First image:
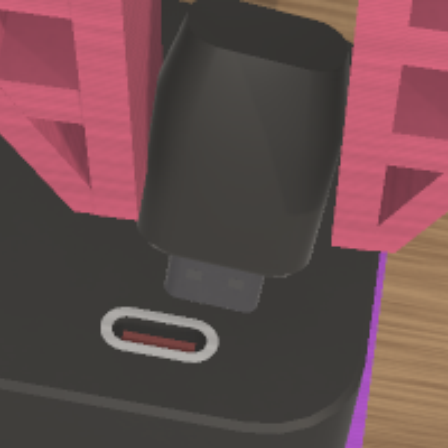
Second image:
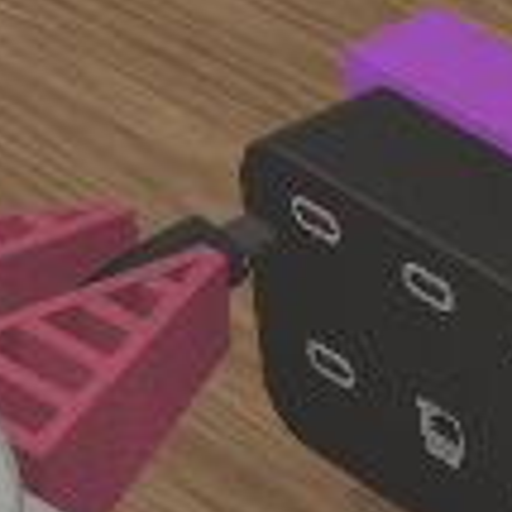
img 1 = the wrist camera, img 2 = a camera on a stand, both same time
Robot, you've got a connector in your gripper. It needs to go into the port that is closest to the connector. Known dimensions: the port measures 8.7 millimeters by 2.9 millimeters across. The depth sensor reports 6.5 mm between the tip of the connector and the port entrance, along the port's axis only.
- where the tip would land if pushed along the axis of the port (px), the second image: [297, 208]

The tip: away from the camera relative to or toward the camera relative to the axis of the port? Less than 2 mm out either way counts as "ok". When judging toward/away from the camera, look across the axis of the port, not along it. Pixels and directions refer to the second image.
away
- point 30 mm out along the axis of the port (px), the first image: [175, 81]
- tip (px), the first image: [210, 296]
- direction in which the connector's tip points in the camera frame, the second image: [0.83, -0.44, 0.35]
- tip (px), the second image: [262, 225]

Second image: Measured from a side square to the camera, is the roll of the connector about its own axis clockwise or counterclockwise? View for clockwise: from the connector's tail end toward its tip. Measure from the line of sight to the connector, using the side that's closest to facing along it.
clockwise
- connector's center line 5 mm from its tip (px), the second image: [233, 240]
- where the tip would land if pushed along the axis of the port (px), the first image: [206, 343]
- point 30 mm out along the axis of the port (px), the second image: [146, 299]
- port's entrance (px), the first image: [159, 334]
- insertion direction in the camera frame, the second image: [0.80, -0.38, 0.46]
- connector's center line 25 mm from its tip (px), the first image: [262, 59]

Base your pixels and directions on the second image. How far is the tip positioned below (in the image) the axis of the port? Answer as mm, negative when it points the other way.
-2.5

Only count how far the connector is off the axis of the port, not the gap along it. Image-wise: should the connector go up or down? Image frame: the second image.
Down

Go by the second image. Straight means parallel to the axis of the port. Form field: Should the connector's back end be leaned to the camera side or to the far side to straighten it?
The back end should be leaned 7° to the camera side.

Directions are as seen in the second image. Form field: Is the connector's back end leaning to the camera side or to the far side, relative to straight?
The back end leans 7° to the far side.
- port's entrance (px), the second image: [315, 219]

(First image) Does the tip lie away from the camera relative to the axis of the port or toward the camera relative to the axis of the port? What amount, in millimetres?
toward, 0.4 mm
